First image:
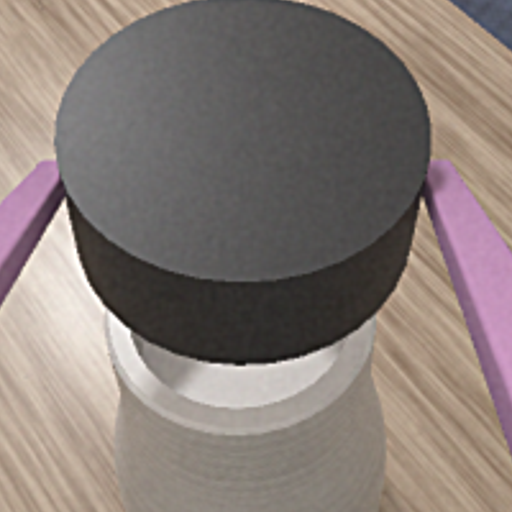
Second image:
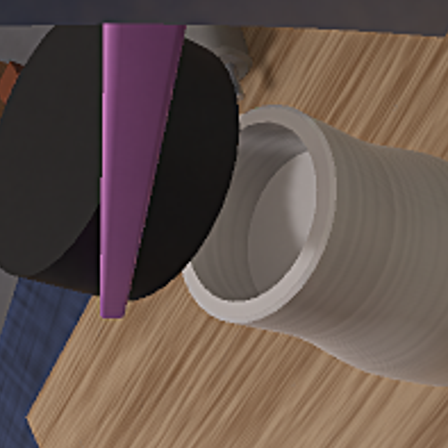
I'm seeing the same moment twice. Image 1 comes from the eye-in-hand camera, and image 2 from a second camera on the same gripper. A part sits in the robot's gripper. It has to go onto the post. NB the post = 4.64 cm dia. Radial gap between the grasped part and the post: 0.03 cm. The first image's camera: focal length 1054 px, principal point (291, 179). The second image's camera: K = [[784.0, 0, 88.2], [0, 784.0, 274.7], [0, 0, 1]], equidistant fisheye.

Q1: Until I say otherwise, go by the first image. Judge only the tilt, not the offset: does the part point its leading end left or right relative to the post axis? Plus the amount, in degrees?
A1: 2° left
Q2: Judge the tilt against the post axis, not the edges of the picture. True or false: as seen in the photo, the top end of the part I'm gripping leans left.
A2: False
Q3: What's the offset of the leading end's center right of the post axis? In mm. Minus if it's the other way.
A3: 1.6
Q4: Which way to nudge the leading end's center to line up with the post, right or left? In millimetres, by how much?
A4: 1.6 mm left
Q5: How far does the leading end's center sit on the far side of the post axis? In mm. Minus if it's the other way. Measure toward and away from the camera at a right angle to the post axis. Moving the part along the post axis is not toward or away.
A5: -0.2
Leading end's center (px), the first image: (245, 216)
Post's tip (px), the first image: (240, 304)
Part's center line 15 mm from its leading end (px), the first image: (244, 152)
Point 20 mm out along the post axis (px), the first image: (235, 237)
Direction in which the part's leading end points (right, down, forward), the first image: [-0.03, 0.62, 0.79]
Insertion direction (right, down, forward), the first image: [0.00, 0.62, 0.79]
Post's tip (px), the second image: (246, 210)
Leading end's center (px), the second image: (147, 169)
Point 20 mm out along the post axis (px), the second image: (171, 185)
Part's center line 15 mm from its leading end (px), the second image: (80, 145)
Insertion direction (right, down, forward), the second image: [0.83, 0.19, 0.52]
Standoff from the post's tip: 25.6 mm
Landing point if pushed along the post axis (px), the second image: (246, 203)
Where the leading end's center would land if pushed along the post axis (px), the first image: (250, 305)
